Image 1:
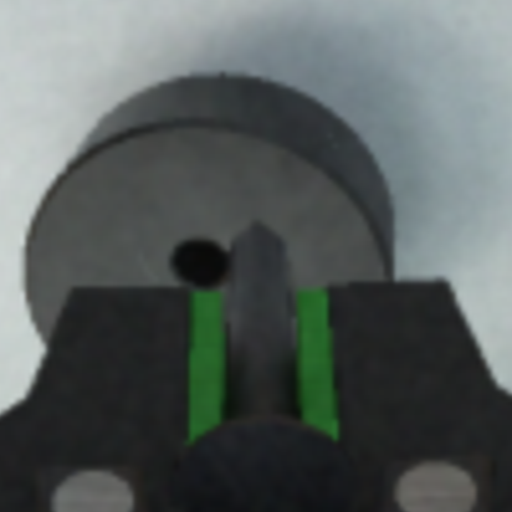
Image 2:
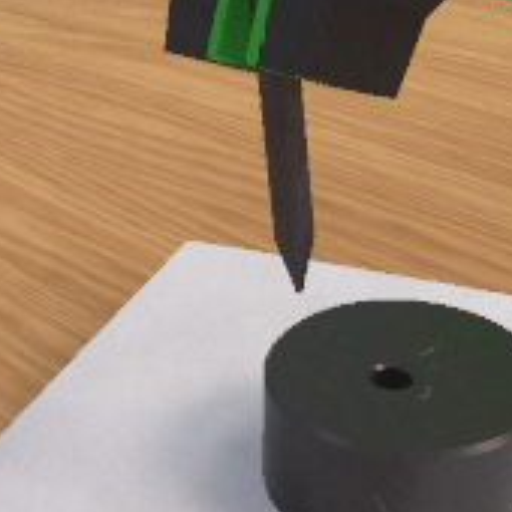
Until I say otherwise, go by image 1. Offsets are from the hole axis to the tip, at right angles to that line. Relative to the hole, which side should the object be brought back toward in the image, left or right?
Left
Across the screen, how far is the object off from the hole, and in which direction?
4.2 mm to the right
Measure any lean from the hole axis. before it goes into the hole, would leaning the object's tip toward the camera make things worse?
no
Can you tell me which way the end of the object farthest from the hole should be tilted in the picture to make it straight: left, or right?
Left
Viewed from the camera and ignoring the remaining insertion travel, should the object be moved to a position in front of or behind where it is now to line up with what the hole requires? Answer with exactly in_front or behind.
behind
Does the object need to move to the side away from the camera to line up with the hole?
Yes
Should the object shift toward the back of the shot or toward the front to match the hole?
Toward the back
